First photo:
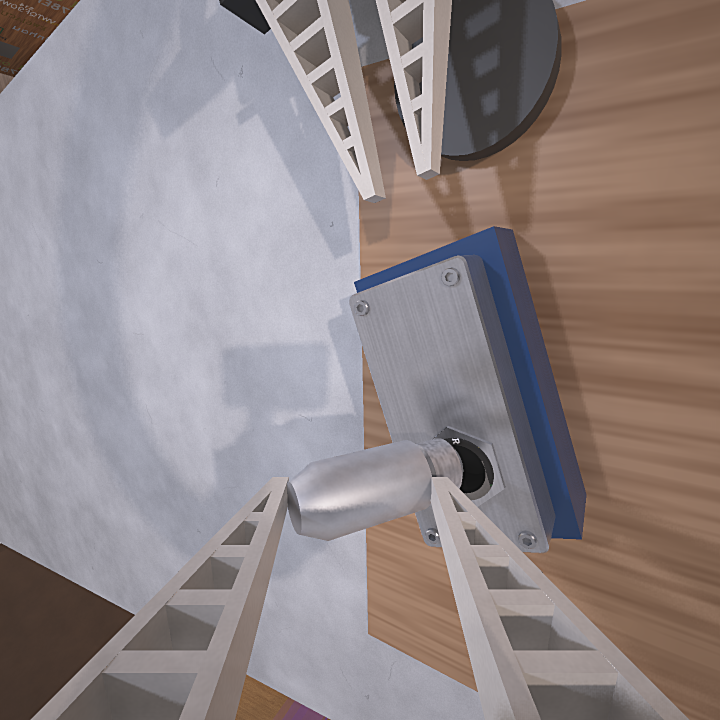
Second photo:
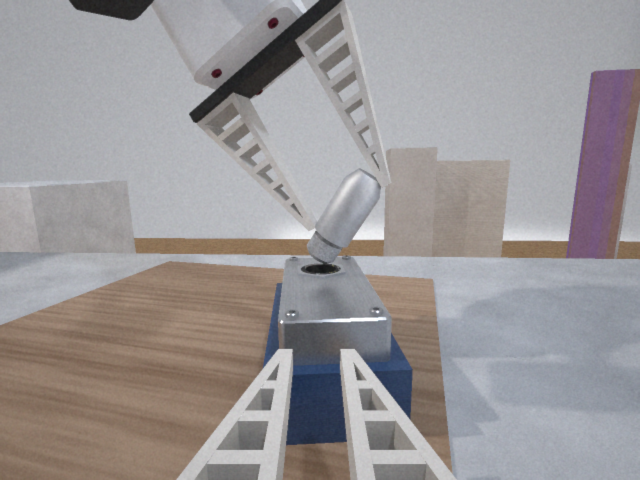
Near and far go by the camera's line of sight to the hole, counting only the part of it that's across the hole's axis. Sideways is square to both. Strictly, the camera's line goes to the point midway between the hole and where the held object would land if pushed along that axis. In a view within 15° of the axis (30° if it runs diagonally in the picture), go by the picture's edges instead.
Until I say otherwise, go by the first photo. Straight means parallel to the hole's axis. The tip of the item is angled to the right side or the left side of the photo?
It is angled to the right side.
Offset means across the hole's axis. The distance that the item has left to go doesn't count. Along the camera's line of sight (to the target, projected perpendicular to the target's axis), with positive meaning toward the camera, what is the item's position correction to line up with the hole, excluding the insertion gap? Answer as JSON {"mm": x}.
{"mm": -5}
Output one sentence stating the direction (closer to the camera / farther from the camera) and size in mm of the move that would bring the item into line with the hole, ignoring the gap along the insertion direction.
Move it 5 mm farther from the camera.
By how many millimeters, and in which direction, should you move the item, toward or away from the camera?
5 mm away from the camera
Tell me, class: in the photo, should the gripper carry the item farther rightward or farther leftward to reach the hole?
It should carry it farther rightward.
